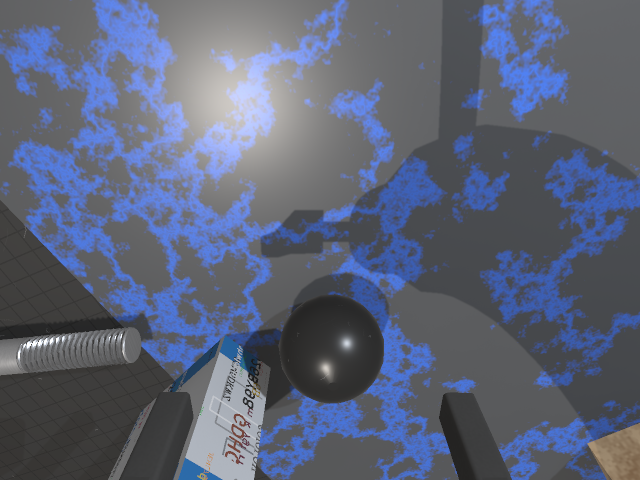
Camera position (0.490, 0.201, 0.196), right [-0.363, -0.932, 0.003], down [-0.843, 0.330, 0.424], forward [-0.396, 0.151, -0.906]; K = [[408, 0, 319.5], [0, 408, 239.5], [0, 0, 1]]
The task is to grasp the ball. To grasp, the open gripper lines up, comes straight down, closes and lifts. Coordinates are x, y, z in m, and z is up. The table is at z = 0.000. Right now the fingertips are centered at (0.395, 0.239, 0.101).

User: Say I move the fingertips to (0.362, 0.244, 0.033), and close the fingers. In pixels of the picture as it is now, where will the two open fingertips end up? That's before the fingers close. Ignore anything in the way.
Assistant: (253, 345) and (410, 346)

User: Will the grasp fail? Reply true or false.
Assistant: false

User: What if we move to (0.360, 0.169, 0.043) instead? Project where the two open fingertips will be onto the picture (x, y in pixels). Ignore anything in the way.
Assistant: (402, 315) and (575, 316)

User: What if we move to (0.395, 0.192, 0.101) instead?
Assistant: (331, 362) and (593, 363)
